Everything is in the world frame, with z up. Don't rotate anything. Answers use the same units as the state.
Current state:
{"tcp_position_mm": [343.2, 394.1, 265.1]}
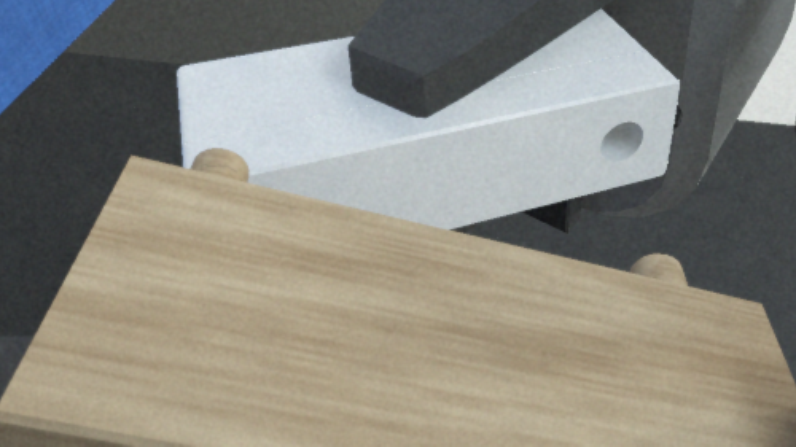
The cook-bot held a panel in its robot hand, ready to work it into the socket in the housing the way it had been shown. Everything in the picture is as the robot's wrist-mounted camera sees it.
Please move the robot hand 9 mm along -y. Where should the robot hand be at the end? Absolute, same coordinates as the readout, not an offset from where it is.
[343.2, 385.1, 265.1]
